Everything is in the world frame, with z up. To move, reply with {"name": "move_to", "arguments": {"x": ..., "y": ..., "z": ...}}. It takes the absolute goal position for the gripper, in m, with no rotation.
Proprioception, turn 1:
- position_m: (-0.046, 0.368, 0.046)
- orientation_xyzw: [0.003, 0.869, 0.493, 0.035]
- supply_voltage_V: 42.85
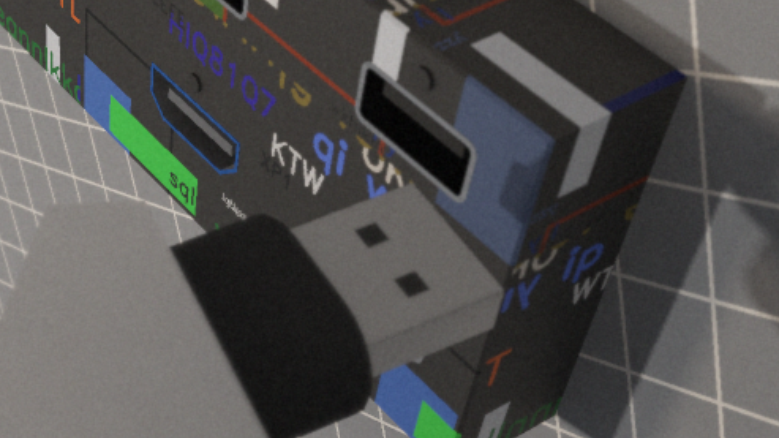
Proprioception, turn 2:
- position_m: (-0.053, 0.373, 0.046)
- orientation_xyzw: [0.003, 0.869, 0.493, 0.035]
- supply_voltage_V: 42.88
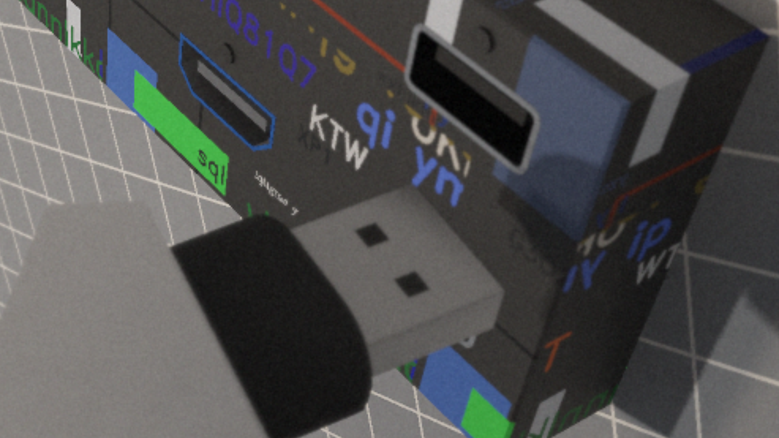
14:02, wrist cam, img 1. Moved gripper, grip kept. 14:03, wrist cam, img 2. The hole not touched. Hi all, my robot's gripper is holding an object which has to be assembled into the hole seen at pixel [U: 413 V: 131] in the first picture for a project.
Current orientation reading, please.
[0.003, 0.869, 0.493, 0.035]
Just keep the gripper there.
{"name": "move_to", "arguments": {"x": -0.053, "y": 0.373, "z": 0.046}}
